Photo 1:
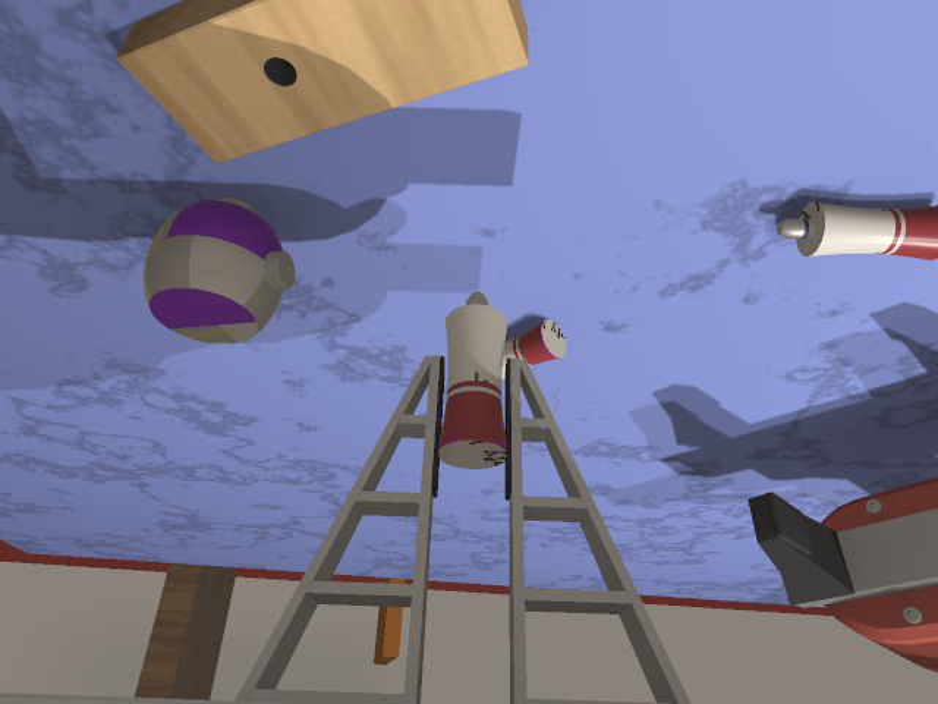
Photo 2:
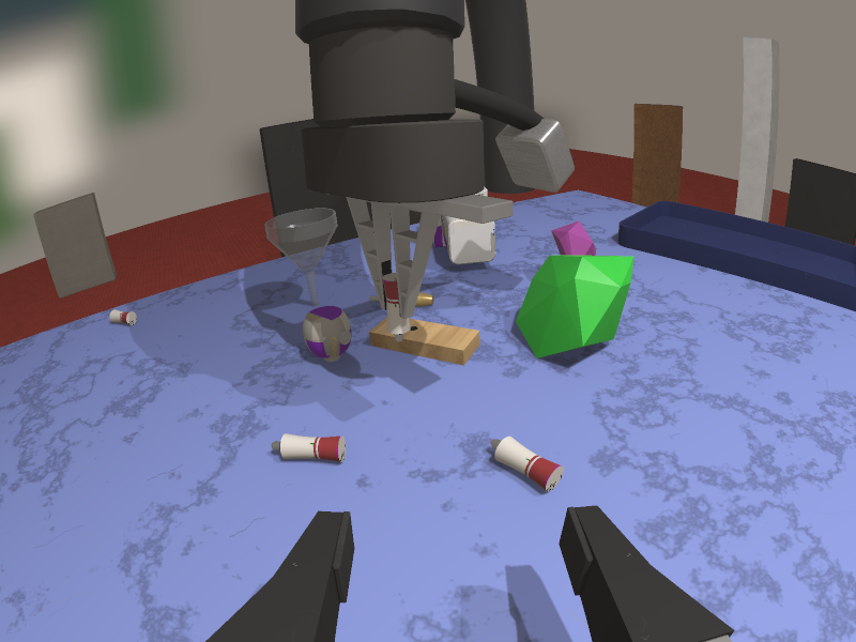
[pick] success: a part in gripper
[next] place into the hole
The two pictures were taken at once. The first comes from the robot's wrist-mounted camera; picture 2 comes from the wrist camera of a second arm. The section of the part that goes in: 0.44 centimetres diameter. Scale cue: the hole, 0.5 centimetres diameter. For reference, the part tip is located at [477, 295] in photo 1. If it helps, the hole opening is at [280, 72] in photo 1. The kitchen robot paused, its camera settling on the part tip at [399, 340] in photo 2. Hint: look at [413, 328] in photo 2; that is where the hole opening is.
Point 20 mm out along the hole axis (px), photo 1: [255, 158]
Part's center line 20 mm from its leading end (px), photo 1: [474, 383]
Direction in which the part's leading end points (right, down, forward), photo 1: [0.03, -0.84, 0.55]
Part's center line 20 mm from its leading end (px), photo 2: [396, 303]
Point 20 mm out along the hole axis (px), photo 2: [410, 298]
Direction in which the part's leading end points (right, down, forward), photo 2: [0.04, 0.91, 0.42]
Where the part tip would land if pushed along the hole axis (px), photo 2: [403, 372]
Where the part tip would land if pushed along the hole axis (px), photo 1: [479, 221]

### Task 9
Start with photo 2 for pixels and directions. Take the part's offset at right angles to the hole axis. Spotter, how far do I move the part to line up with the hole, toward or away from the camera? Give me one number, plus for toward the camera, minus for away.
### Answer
-47 mm

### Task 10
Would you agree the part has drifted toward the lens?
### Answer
Yes

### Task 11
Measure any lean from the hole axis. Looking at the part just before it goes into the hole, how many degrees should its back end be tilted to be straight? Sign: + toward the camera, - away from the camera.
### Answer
+2°

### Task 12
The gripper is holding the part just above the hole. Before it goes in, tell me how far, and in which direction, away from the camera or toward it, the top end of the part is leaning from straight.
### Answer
2 degrees, away from the camera

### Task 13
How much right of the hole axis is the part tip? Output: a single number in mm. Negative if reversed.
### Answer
-8

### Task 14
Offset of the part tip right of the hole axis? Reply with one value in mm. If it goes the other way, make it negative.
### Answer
-8

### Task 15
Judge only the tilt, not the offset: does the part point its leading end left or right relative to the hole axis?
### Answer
Left
